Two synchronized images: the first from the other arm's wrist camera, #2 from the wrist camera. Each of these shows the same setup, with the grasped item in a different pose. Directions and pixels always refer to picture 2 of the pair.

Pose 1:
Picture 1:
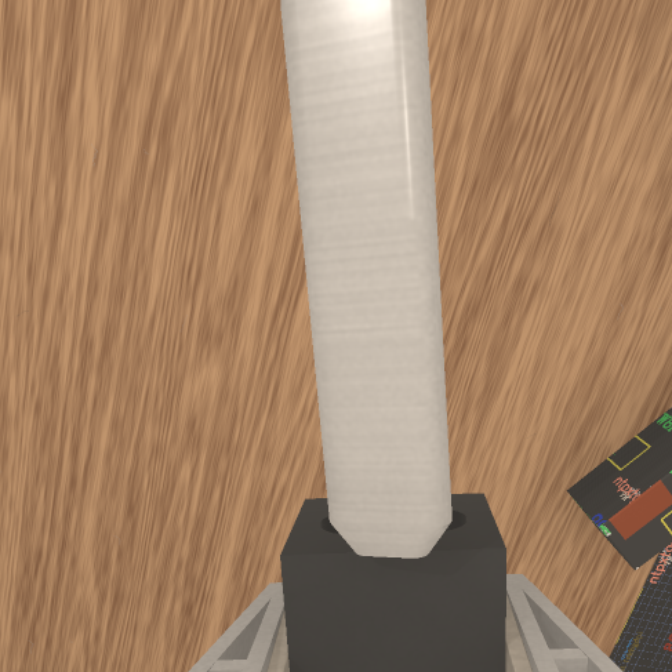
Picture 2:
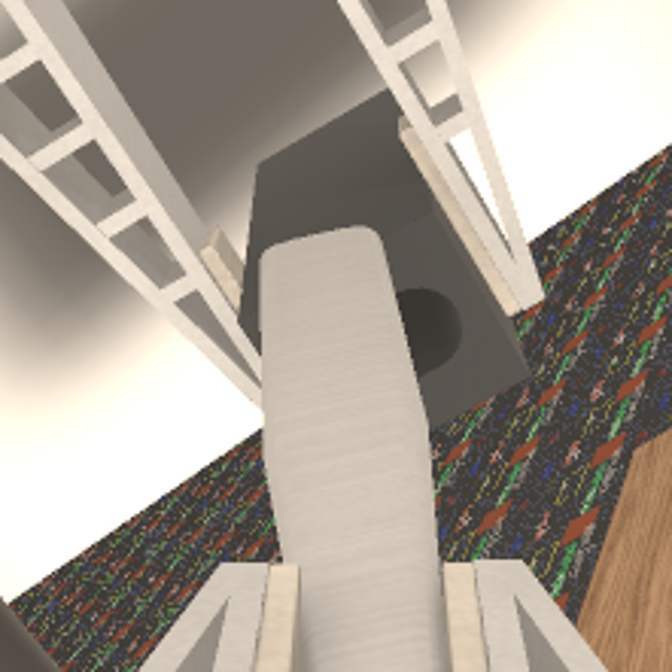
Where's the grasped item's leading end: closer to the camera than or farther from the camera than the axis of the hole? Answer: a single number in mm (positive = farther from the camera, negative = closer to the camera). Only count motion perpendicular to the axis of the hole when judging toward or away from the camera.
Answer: -14.2
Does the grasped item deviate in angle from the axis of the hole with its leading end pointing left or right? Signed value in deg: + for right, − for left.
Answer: -2
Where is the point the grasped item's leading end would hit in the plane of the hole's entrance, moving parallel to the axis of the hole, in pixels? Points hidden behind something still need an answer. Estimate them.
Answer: [319, 243]
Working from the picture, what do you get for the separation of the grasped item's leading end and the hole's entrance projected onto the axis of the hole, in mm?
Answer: 1.2 mm

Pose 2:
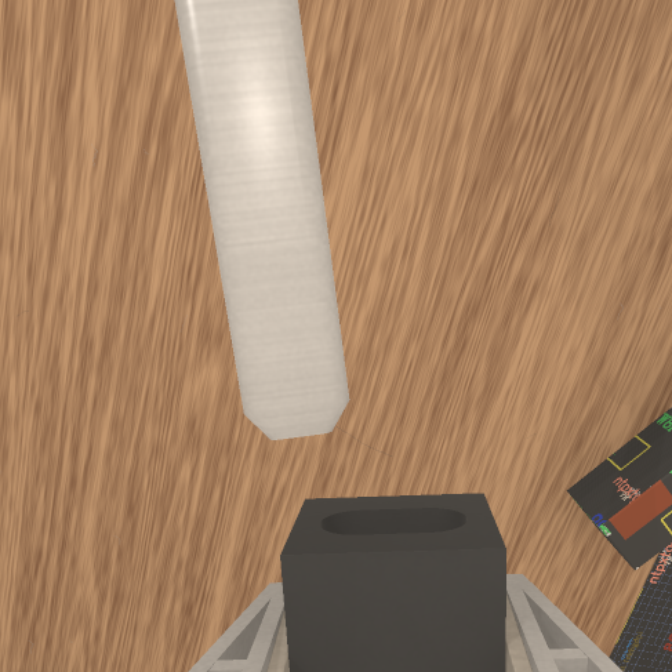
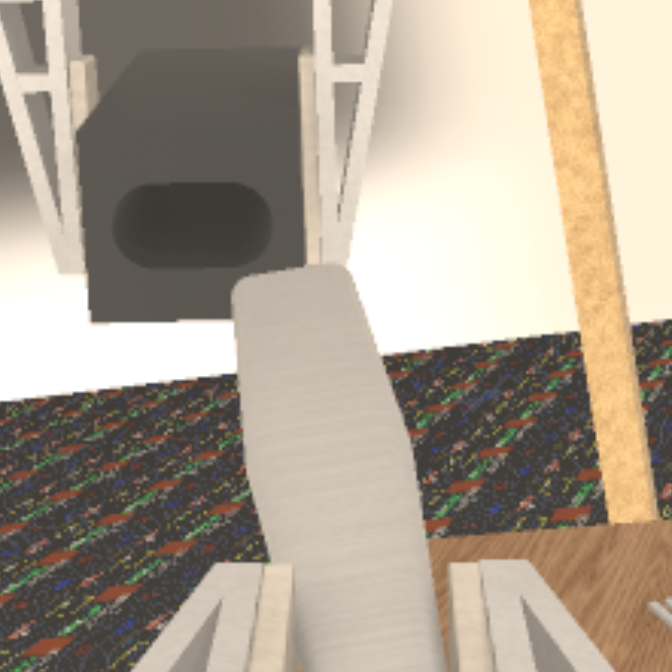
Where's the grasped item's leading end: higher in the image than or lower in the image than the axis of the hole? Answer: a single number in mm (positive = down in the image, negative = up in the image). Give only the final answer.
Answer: 4.2
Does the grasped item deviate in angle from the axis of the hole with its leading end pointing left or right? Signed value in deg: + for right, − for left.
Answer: -4
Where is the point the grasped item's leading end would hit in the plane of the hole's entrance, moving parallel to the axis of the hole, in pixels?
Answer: [292, 257]
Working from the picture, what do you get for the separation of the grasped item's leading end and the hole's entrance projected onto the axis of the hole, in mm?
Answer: 11.7 mm

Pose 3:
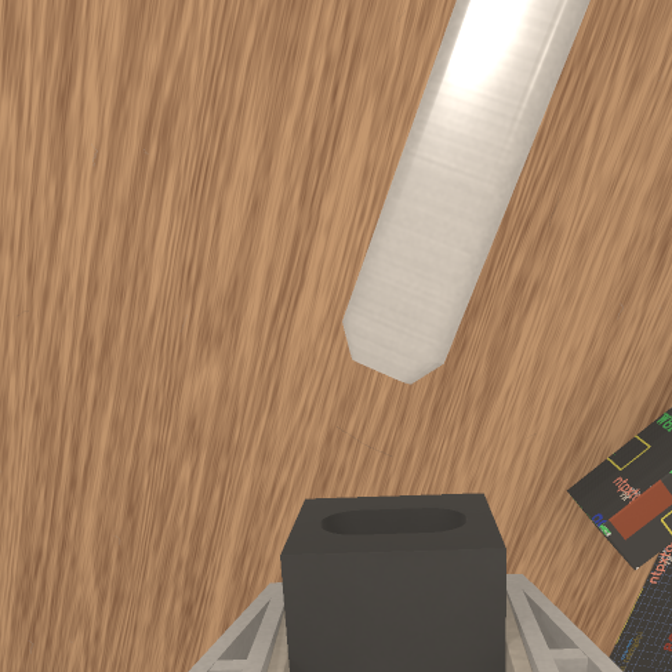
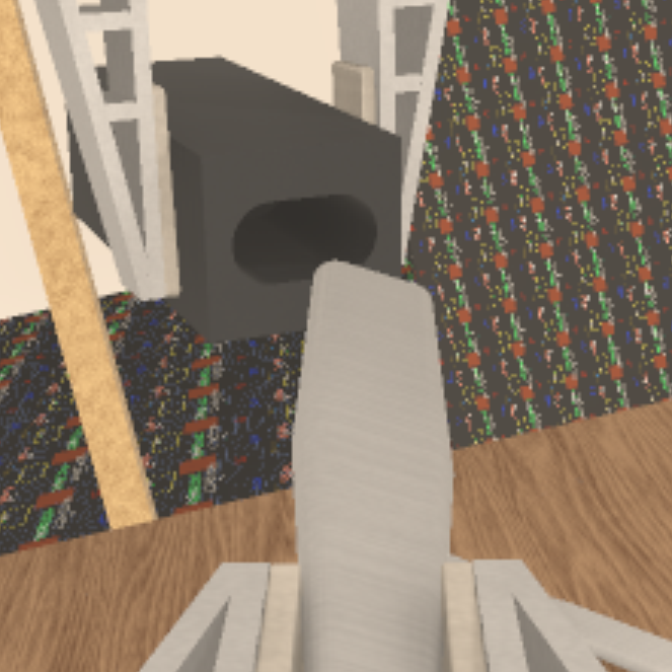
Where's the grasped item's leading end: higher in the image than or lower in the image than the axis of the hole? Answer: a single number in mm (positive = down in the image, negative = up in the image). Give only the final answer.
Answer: 0.8
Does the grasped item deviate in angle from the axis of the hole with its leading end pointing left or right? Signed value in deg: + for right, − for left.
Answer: 23
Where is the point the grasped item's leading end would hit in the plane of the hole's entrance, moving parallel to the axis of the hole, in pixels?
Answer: [311, 244]
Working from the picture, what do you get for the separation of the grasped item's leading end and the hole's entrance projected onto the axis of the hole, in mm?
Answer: 20.6 mm

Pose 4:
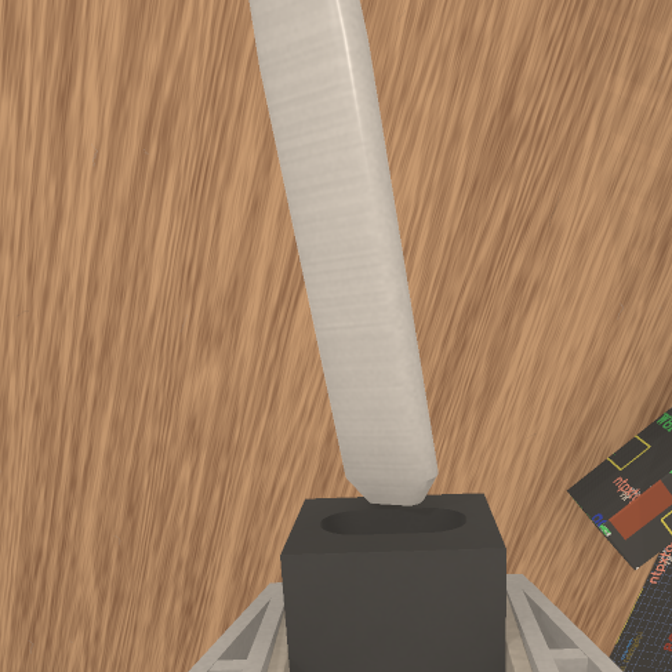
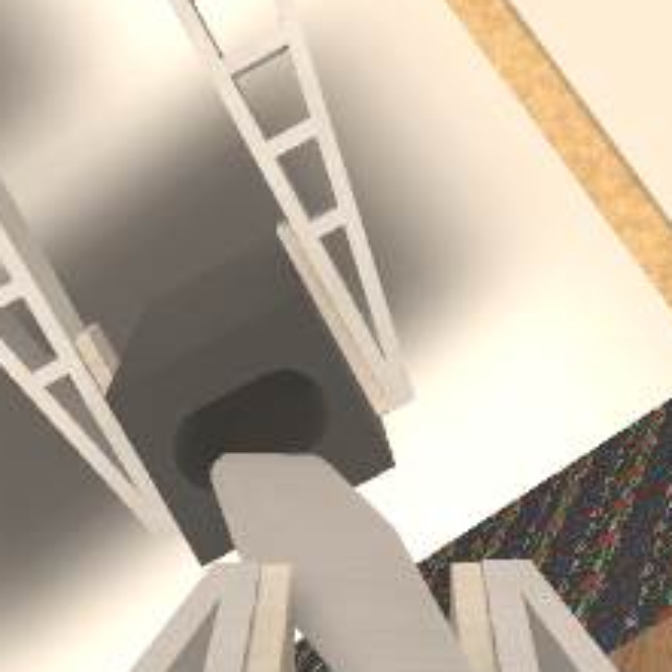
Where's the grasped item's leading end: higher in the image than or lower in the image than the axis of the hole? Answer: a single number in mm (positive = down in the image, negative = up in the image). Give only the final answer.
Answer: 4.9
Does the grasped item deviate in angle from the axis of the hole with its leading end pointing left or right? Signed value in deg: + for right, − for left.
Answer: -4
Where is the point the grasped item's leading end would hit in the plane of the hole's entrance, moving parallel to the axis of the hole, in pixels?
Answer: [269, 469]
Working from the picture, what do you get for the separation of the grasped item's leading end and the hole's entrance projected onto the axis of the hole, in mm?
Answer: 1.4 mm

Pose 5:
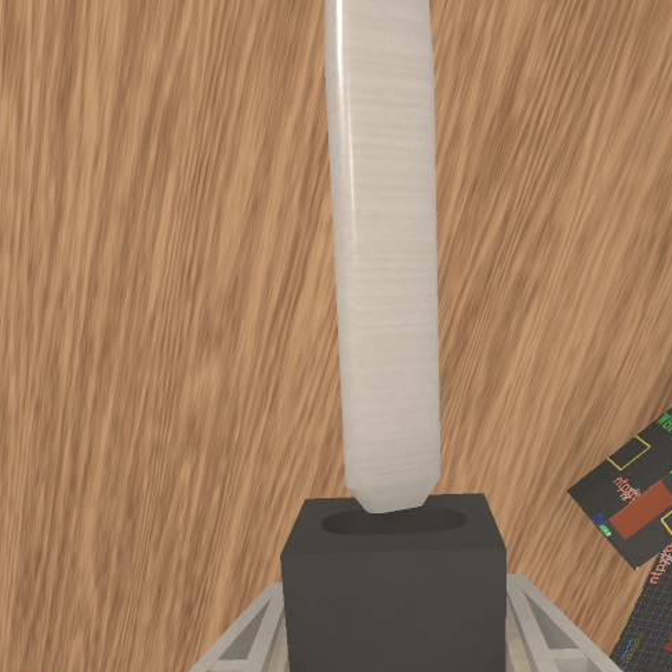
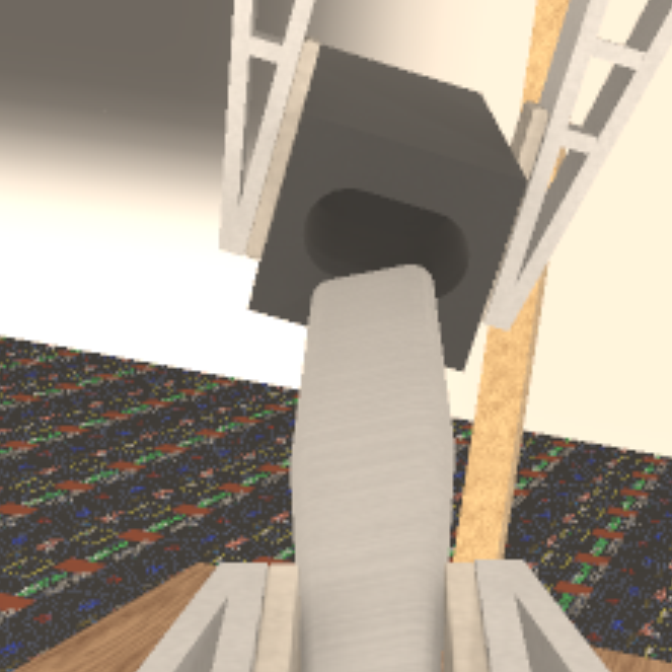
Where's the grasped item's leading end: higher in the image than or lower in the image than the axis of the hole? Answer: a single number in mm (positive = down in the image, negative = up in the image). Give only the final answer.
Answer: 4.9
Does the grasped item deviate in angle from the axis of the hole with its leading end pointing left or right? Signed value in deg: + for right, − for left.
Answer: 1
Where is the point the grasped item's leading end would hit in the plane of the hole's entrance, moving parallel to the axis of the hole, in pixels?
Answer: [372, 284]
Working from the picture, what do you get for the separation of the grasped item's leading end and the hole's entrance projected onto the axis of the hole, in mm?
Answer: 0.4 mm

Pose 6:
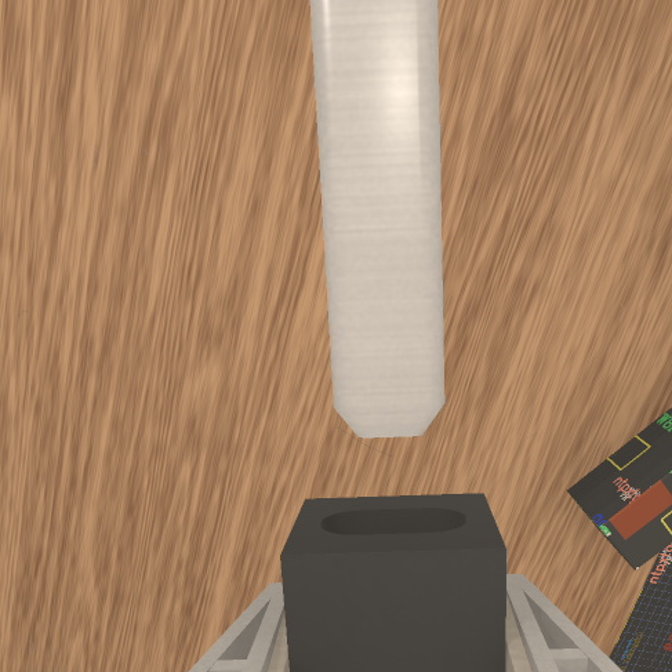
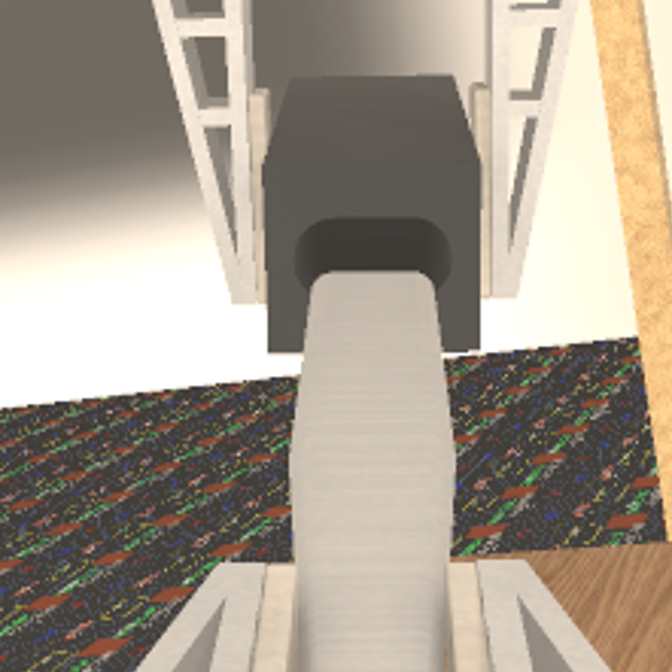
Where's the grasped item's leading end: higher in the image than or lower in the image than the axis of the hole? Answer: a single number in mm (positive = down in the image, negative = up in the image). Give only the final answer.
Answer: 0.0
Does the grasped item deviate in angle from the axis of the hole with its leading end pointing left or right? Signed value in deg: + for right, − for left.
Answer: 0
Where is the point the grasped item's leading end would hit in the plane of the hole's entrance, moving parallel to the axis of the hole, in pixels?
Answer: [372, 259]
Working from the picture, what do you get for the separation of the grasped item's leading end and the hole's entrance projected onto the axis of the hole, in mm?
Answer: 12.1 mm
